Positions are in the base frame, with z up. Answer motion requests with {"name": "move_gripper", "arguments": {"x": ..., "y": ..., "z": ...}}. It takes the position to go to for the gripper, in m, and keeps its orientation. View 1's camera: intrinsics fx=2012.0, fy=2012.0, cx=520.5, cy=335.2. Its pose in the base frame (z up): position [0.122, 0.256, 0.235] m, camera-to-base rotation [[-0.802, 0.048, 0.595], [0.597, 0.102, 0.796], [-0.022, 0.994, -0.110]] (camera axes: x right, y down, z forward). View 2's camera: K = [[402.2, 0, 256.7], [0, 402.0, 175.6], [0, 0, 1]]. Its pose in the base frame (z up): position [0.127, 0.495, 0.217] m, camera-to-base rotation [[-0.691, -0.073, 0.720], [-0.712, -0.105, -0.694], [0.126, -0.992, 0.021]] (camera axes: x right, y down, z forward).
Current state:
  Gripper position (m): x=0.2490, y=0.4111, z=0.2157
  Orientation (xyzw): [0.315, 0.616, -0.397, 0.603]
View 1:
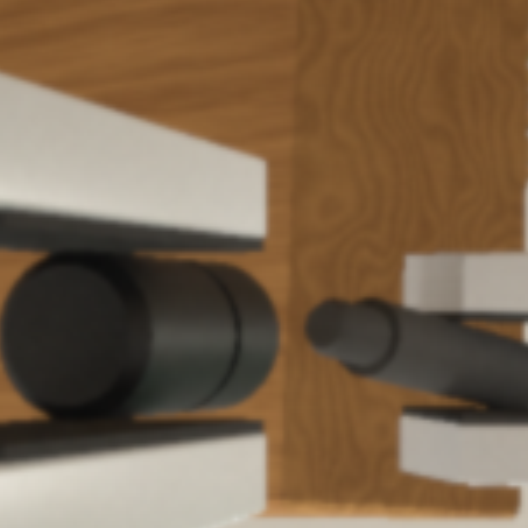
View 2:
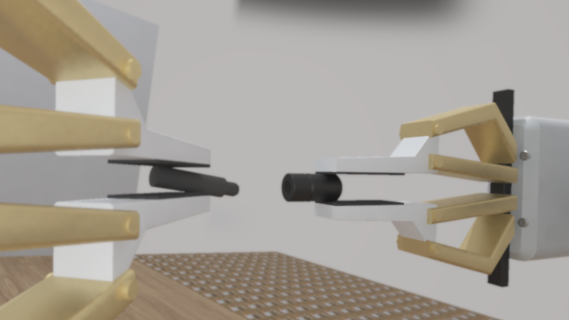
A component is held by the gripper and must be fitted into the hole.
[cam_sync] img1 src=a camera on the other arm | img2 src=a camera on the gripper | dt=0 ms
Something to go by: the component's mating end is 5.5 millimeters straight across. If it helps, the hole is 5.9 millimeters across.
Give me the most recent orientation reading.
[0.315, 0.616, -0.397, 0.603]
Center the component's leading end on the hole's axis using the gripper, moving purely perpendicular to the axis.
{"name": "move_gripper", "arguments": {"x": 0.2496, "y": 0.4110, "z": 0.2166}}
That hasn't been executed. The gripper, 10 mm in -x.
{"name": "move_gripper", "arguments": {"x": 0.2390, "y": 0.4111, "z": 0.2157}}
